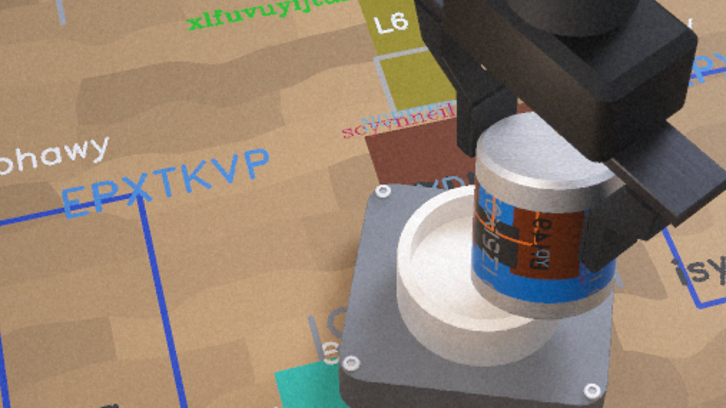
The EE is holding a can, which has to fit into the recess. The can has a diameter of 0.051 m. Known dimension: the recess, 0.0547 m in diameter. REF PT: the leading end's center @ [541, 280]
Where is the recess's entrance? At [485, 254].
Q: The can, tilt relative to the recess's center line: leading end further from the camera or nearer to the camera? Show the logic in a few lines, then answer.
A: If it were straight, the can would be seen about 34° from end-on
It's seen about 56° from end-on
Its upper end leans 56 - 34 = 22° further from the camera, so its leading end points nearer to the camera
Answer: Nearer
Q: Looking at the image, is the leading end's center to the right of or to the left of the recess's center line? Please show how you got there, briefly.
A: Leading end at [541, 280], recess at [485, 254]
Gap along the axis ≈ 8.9 mm
Pushed straight in, it lands at [540, 294]
Its miss has a component of 58.9 px to the right
Scale that way ≈ 2.77 px/mm
Offset = 58.9 / 2.77 = 21.3 mm
Answer: Right
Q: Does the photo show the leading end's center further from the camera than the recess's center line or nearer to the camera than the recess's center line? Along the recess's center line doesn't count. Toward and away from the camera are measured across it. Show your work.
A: Leading end at [541, 280], recess at [485, 254]
Gap along the axis ≈ 8.9 mm
Pushed straight in, it lands at [540, 294]
Its miss has a component of 33.1 px nearer to the camera
Scale that way ≈ 2.33 px/mm
Offset = 33.1 / 2.33 = 14.2 mm
Answer: Nearer
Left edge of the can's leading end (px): [475, 275]
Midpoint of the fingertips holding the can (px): [545, 192]
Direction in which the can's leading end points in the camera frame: [-0.06, 0.90, 0.44]
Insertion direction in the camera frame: [-0.07, 0.67, 0.74]
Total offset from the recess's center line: 25.5 mm
